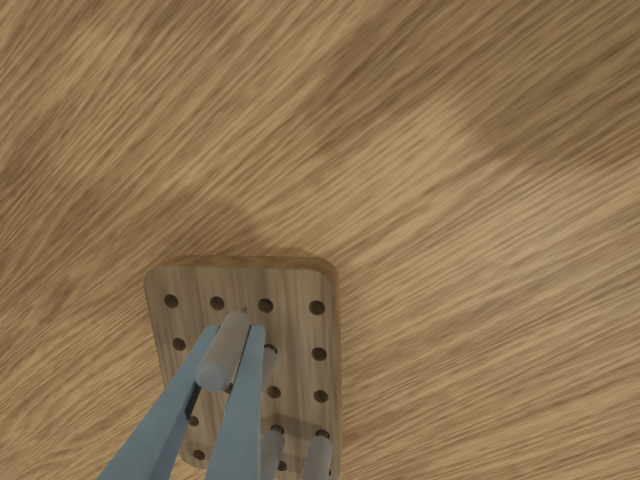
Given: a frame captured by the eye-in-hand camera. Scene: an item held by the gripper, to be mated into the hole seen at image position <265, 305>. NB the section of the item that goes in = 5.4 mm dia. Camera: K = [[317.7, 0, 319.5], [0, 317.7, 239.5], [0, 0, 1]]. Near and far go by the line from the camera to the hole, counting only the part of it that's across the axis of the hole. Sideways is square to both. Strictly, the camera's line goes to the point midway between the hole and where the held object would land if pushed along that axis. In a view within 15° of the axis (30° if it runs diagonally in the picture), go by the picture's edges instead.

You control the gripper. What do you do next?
Tilt the item's back end 7.3 degrees to the left and 5.9 degrees further from the camera, pivoting on its tip. Shift the item 7.2 mm to the right and 5.5 mm nearer to the camera. Then push it straight in.
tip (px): (245, 307)
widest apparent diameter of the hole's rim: 16 px
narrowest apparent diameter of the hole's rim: 14 px
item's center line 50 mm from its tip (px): (212, 378)
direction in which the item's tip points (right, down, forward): [0.00, -0.27, 0.96]
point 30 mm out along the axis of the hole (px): (241, 340)
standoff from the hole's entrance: 2.7 mm
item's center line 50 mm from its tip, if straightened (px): (188, 378)
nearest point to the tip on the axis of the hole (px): (263, 308)
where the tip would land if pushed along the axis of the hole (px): (248, 304)
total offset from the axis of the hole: 9.0 mm
